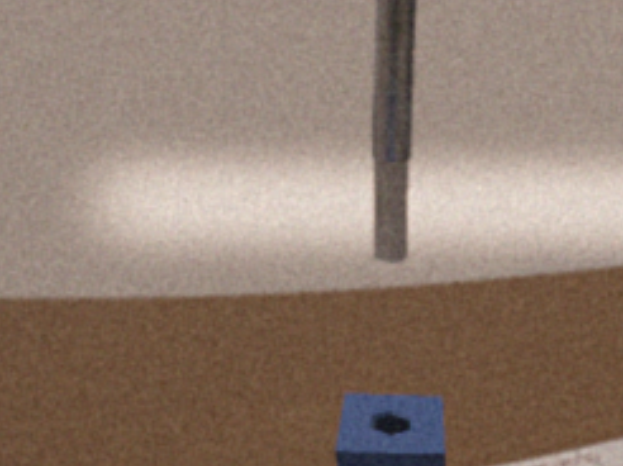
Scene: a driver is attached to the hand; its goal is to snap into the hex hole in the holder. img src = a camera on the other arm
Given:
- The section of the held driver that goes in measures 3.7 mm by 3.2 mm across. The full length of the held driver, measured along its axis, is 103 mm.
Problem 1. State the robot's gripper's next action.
It's lined up and straight, so push it straight in.
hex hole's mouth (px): (391, 422)
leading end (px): (390, 257)
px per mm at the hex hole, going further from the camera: 5.0
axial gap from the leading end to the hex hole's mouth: 18.7 mm
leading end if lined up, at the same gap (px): (390, 257)
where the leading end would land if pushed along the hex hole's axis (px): (391, 422)
